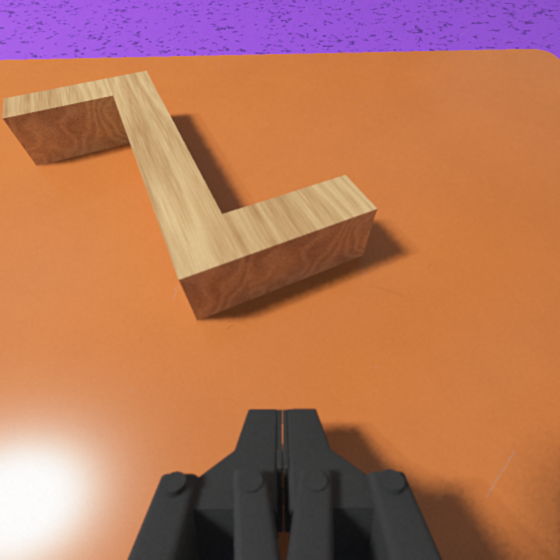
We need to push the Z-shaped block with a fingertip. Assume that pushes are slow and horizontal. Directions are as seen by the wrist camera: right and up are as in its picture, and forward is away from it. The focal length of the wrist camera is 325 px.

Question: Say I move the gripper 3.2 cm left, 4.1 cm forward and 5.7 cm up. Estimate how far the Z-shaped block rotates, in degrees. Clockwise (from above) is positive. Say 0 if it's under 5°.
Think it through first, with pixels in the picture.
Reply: The push goes from [282, 438] to [202, 248].
In the picture, it goes mostly up.
The center of mass is at [166, 169].
The push's line passes through the center of mass.
Pushing up, through the center of mass, slides it with almost no turn.
Answer: 0

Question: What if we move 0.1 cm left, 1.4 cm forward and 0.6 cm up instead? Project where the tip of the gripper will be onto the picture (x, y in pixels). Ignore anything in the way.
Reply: [279, 400]

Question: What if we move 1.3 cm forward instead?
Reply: [282, 419]

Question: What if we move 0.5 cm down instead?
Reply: [282, 456]

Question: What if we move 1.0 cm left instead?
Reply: [245, 438]
